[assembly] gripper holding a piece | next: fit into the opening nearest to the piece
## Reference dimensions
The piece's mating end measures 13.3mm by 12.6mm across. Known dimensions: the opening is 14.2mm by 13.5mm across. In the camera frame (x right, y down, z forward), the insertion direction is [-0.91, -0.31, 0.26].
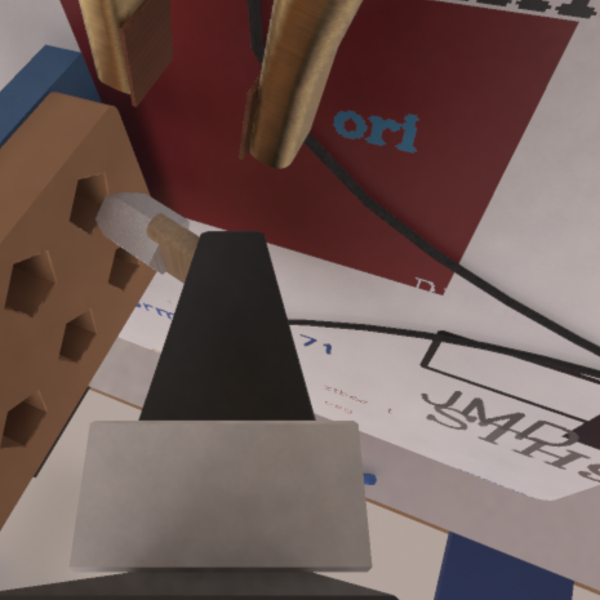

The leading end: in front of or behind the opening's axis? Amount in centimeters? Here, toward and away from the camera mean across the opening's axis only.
0.00 cm
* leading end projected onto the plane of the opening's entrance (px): [91, 203]
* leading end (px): [111, 209]

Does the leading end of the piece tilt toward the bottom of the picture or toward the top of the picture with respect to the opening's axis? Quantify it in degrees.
up, 14 degrees
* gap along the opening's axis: 0.52 cm

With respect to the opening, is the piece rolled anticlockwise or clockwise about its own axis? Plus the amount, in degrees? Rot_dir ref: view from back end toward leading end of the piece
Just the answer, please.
0 degrees
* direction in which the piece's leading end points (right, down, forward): [-0.81, -0.52, 0.27]
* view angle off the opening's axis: 55 degrees
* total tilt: 14 degrees
